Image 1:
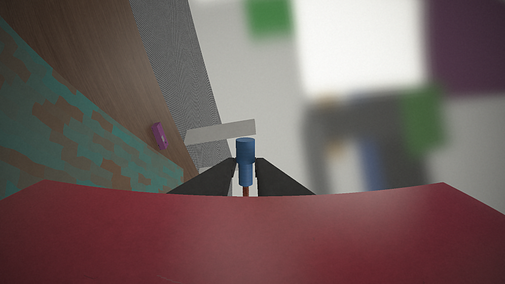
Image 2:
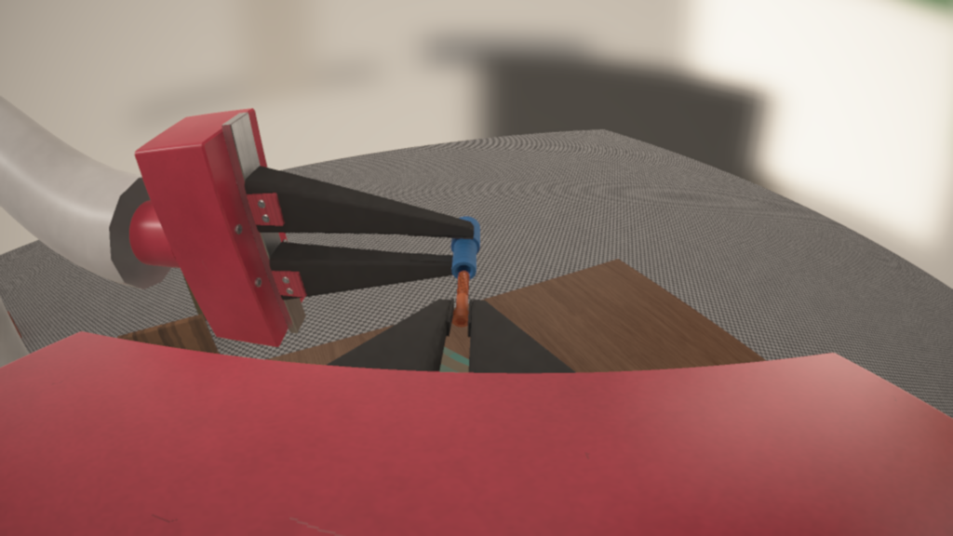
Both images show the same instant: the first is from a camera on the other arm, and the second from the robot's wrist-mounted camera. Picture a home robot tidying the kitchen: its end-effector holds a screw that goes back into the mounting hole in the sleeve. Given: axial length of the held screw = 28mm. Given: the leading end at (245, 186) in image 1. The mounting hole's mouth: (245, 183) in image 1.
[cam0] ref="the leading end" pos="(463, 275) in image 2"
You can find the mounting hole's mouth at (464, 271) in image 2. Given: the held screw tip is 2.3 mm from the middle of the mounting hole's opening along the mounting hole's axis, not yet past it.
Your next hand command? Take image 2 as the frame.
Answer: It's lined up and straight, so guide it straight in.
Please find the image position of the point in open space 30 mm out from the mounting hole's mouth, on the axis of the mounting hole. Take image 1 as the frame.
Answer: (246, 215)
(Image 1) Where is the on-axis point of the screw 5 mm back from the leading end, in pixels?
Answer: (245, 191)
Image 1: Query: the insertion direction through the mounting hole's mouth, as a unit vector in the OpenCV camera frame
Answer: [0.00, -0.97, -0.25]
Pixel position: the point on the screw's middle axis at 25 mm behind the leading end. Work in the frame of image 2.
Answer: (461, 316)
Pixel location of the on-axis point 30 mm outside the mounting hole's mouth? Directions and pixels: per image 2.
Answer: (461, 321)
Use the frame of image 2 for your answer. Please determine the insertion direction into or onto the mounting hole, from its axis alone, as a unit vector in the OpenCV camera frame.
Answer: [0.01, -0.63, 0.77]
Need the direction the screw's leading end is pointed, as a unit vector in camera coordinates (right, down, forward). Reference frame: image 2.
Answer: [0.02, -0.63, 0.77]
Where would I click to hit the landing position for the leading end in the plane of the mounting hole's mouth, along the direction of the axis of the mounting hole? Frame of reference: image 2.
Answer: (464, 271)
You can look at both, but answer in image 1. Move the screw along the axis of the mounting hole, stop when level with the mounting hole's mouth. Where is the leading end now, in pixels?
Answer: (245, 183)
